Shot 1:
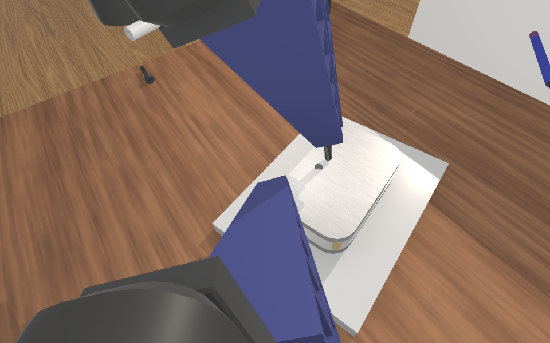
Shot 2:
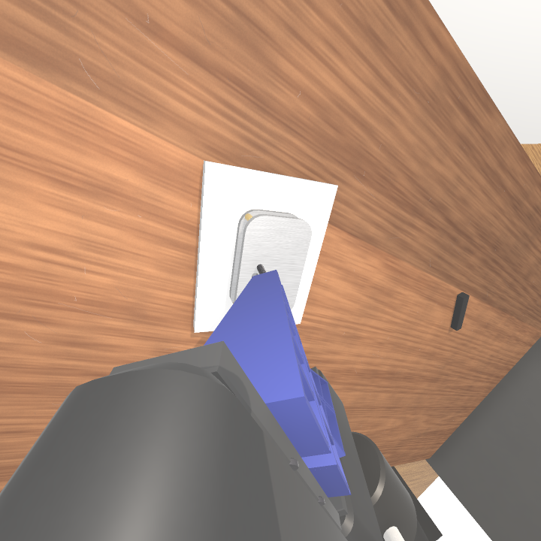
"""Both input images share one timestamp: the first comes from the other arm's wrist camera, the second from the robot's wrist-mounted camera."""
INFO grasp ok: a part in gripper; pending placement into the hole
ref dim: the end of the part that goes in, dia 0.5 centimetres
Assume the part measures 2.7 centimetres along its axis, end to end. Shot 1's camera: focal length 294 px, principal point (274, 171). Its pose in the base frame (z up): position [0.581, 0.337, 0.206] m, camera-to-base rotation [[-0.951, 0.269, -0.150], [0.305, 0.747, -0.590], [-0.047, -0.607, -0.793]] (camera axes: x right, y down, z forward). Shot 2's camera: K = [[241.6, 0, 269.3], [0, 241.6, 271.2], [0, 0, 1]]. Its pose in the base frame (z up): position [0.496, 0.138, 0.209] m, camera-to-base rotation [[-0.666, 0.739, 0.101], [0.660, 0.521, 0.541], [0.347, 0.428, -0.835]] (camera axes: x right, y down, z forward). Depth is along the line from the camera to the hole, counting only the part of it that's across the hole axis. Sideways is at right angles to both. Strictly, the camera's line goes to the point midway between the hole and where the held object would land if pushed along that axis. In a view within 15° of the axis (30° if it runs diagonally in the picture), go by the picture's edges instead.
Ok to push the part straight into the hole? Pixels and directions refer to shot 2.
Not yet. Tilt the part's tail end 6.1° right, pivoting on its tip. Shift the part 7 mm left and 5 mm to the far side. Then guide it straight in.
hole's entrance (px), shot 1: (318, 167)
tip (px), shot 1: (328, 157)
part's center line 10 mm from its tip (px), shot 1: (328, 147)
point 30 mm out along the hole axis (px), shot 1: (322, 134)
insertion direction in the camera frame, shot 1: [0.05, 0.61, 0.79]
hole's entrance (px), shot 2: (255, 276)
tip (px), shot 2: (259, 267)
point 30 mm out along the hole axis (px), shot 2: (268, 296)
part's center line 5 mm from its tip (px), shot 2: (261, 270)
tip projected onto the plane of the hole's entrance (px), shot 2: (258, 265)
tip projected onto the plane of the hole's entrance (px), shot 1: (328, 159)

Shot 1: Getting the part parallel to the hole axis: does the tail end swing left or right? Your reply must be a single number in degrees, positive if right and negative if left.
+5.6

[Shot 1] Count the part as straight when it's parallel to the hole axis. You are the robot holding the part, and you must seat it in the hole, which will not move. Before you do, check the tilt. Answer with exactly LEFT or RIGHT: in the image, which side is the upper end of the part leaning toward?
LEFT

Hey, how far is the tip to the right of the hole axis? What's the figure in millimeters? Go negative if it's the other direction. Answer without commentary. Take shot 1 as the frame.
+5
